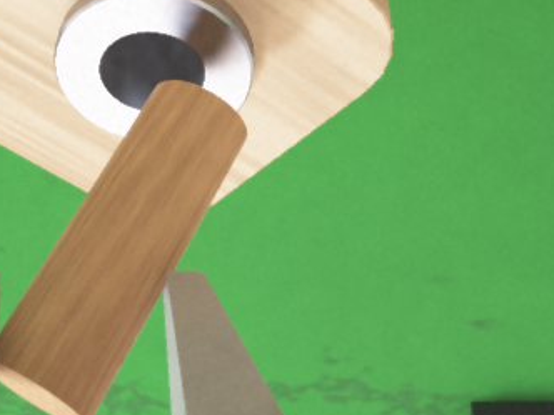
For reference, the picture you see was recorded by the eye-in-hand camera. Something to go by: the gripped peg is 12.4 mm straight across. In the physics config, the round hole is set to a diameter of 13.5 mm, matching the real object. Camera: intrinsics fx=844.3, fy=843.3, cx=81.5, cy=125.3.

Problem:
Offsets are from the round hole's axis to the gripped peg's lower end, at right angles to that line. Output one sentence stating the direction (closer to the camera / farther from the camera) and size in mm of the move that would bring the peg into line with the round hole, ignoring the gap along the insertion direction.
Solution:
Move it 0.9 mm farther from the camera.

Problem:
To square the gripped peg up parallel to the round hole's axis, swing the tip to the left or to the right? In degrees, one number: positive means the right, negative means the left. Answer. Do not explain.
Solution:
-21

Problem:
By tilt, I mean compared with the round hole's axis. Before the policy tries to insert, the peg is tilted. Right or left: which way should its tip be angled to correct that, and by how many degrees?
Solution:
Left, 21 degrees

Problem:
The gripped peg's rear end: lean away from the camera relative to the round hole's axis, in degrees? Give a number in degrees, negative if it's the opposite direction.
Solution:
15

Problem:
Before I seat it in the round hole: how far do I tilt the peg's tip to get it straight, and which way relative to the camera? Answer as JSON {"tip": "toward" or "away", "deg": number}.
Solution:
{"tip": "away", "deg": 15}
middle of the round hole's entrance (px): x=151, y=73
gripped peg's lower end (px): x=199, y=115
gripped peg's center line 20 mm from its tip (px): x=116, y=254
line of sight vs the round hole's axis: 41°
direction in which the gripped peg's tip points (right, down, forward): [0.50, -0.76, 0.42]
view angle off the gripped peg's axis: 60°
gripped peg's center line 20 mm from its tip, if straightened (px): x=187, y=250
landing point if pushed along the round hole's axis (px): x=202, y=74
